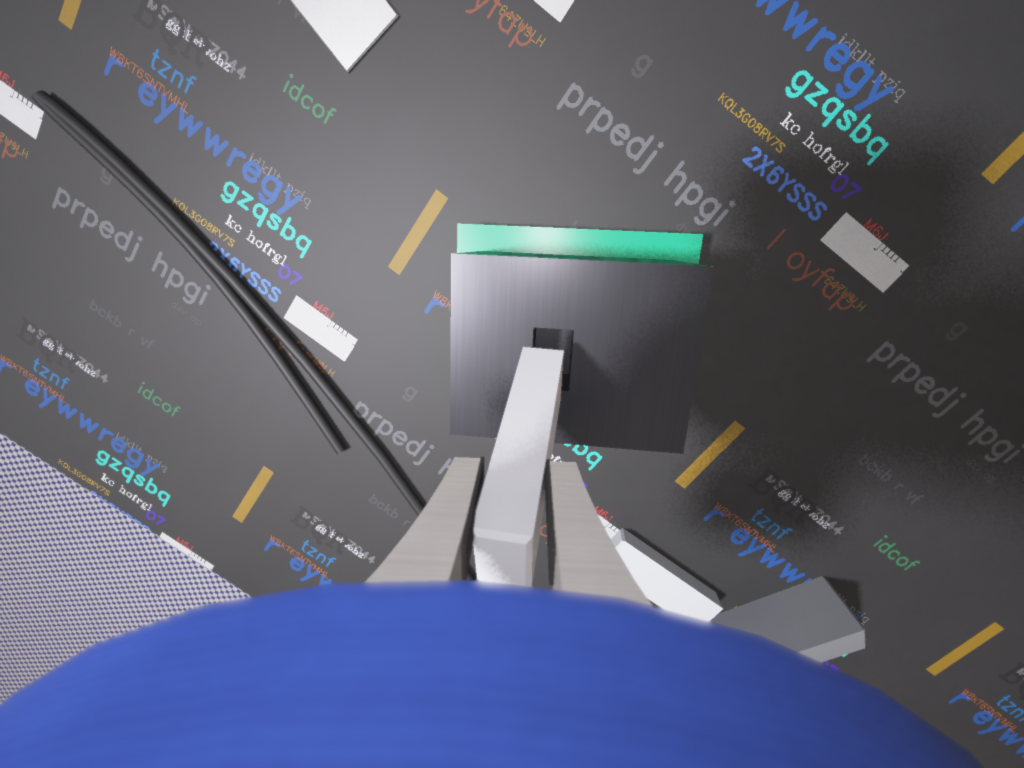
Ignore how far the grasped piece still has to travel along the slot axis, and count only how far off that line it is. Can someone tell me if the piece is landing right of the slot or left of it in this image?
It's landing left of it.
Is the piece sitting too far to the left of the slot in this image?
Yes
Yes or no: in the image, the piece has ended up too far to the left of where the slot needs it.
Yes
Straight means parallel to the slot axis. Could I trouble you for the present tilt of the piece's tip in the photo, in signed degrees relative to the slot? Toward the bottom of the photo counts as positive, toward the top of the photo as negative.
-22°
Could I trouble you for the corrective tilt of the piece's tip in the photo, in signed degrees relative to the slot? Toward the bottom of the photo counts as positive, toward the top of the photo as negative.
+22°
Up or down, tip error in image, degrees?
Up 22°
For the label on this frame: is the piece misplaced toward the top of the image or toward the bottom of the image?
Bottom
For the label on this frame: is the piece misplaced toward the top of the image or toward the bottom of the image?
Bottom
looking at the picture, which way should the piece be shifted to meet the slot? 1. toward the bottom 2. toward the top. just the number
2
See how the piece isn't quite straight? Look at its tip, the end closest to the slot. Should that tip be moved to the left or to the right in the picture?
Left
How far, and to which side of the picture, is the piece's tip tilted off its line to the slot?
5° to the right
